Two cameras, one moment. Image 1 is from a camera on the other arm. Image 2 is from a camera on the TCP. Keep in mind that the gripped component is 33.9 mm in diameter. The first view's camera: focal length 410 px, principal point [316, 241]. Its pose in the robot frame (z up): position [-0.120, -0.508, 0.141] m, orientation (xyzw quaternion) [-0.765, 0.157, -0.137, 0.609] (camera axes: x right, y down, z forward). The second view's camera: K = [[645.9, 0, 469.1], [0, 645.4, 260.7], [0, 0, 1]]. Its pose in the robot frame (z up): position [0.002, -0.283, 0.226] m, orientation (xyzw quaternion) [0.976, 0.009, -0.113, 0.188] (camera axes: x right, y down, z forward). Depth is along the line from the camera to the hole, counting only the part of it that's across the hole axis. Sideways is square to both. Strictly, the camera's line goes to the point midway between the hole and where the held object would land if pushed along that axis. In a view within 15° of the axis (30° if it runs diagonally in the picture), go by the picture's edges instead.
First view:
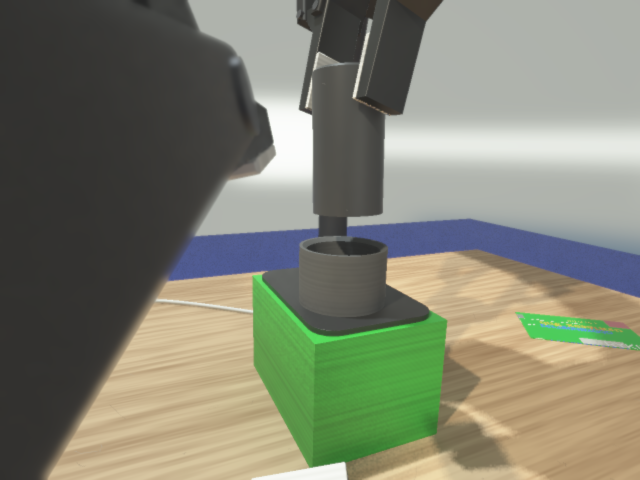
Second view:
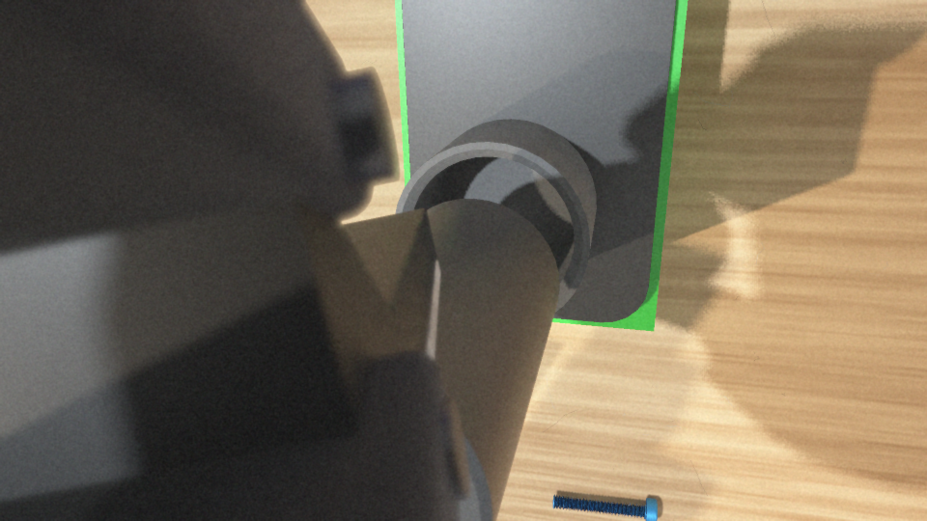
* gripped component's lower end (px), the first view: [347, 212]
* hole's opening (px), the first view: [343, 245]
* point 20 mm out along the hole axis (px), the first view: [344, 205]
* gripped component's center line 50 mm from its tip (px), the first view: [348, 105]
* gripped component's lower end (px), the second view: [473, 281]
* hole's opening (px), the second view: [488, 241]
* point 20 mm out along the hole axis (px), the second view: [468, 276]
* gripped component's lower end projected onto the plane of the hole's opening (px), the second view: [490, 251]
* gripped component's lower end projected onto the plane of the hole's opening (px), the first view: [346, 246]
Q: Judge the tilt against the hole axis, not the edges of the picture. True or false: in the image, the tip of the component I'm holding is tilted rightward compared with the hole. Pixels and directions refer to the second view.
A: True
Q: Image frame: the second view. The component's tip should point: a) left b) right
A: a
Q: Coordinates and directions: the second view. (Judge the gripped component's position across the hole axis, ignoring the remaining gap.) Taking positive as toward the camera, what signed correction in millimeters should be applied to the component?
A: +1.9 mm
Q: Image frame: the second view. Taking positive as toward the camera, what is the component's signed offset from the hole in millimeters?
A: -1.9 mm
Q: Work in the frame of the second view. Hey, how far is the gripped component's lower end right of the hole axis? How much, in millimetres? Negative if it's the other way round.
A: 1.5
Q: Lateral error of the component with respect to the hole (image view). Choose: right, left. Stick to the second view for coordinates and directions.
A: Right
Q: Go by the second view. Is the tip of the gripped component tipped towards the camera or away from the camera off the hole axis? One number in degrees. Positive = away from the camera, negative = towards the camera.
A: 2
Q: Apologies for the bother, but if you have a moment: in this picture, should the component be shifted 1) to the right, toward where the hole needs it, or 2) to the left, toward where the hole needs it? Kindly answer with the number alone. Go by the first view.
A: 2
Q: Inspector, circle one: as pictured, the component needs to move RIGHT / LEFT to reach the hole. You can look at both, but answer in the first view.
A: Left
